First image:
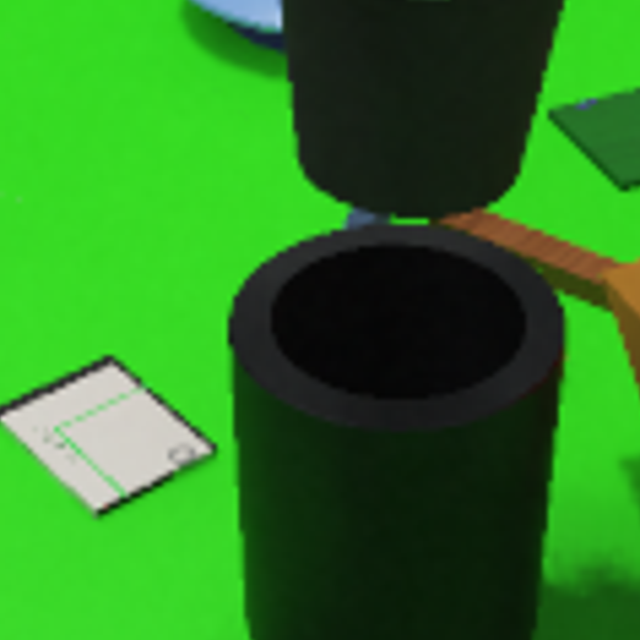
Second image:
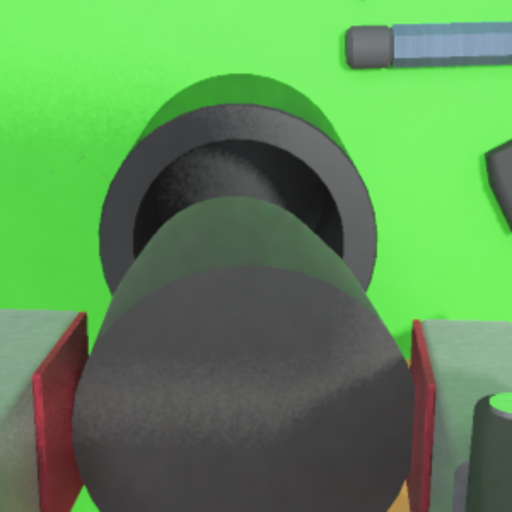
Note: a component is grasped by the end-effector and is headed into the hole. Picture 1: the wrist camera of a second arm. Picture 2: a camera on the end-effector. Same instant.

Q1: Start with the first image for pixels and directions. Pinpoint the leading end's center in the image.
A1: (408, 158)
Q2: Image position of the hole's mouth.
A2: (398, 317)
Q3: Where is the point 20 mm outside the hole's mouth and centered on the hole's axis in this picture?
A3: (401, 185)
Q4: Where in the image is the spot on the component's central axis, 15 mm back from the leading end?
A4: (417, 42)
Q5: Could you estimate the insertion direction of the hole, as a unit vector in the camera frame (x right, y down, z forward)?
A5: [-0.03, 0.74, 0.67]
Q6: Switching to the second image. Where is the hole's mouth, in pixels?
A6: (238, 244)
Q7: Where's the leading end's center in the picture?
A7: (234, 292)
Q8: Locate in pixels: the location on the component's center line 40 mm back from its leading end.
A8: (245, 408)
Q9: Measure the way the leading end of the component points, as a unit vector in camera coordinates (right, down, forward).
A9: [-0.08, -0.33, 0.94]
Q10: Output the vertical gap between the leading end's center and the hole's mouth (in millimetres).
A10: 24.2 mm
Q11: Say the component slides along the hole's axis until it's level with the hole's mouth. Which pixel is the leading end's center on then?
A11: (236, 250)
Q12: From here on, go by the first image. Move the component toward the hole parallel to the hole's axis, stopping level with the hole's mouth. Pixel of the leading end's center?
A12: (404, 320)
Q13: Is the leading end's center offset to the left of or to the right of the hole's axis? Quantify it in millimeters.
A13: Right, 0.8 mm
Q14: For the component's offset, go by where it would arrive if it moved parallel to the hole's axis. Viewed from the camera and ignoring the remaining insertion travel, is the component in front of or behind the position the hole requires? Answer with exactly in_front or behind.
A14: in_front
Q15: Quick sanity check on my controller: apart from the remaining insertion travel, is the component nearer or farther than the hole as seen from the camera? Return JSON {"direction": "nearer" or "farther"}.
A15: {"direction": "nearer"}
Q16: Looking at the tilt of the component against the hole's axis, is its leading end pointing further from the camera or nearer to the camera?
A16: Nearer
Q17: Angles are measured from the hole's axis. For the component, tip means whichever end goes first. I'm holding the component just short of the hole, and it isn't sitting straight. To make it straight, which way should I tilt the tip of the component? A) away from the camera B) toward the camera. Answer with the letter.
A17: A
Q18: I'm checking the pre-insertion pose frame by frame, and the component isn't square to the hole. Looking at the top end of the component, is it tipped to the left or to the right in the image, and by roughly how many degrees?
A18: To the right, about 2°
